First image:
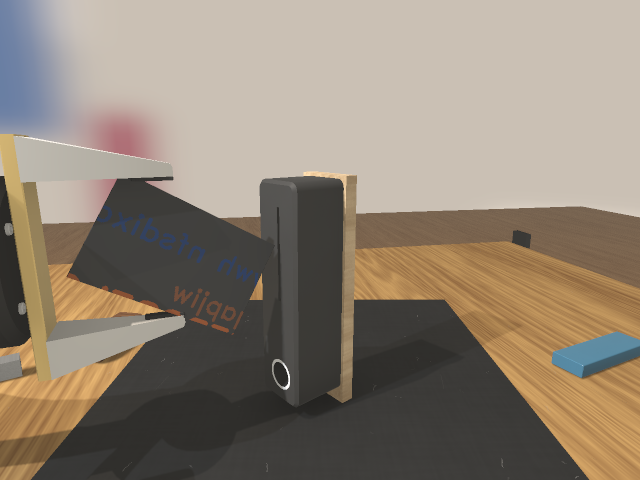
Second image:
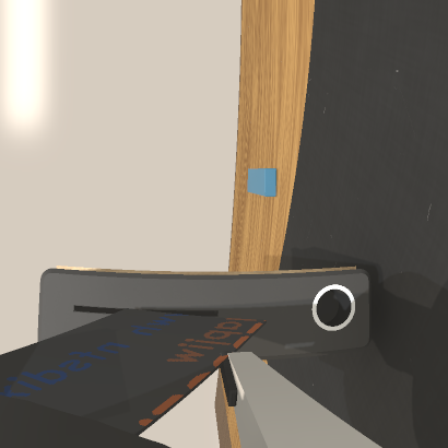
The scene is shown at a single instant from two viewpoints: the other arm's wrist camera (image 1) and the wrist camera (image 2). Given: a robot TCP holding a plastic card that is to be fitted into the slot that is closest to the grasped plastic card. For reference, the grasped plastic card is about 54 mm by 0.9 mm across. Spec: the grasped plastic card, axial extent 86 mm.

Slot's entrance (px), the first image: [278, 255]
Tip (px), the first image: [254, 289]
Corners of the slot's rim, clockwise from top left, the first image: [276, 207], [278, 208], [280, 301], [278, 300]
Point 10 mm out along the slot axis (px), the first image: [263, 258]
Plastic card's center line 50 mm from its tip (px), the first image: [168, 253]
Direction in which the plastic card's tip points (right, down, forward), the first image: [0.77, 0.41, 0.50]
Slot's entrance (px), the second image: [145, 312]
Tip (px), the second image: [191, 316]
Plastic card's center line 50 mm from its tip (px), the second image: [100, 366]
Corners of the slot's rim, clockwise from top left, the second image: [74, 305], [217, 310], [217, 316], [74, 311]
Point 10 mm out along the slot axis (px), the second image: [144, 314]
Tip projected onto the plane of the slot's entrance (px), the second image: [188, 312]
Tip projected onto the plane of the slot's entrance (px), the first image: [279, 282]
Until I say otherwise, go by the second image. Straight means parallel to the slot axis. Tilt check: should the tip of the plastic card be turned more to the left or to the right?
left
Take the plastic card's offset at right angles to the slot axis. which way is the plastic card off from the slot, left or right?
right
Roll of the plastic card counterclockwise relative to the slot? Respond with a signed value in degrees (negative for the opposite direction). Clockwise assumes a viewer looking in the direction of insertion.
1
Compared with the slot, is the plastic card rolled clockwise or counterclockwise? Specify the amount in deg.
Counterclockwise, 1°
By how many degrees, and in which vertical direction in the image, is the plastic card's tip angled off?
12° up
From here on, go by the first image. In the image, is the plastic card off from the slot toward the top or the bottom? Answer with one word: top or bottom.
bottom
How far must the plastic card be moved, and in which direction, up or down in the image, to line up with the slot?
15.5 mm up
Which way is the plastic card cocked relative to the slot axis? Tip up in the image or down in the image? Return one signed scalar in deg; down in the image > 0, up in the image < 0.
33
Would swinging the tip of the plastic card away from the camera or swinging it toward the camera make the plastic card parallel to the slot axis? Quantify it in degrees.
Away, 2°
